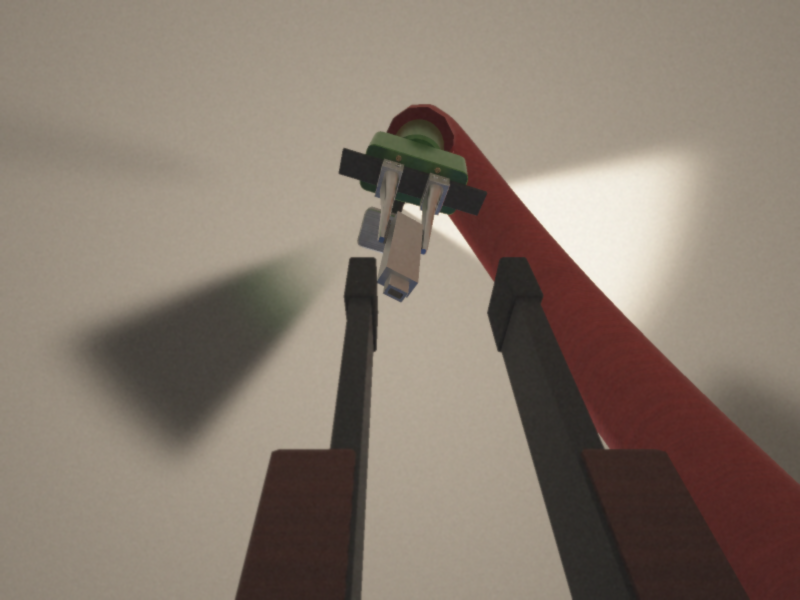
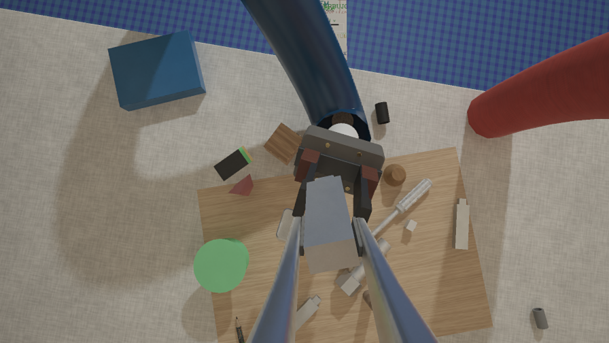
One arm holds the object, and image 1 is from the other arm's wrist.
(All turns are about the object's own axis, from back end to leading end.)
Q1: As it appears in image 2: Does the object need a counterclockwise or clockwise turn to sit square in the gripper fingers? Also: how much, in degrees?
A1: Clockwise, 13 degrees
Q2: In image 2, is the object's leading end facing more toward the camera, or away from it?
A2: Away
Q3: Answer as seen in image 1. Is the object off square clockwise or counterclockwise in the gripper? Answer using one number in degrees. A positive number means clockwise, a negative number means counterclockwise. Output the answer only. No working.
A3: 13
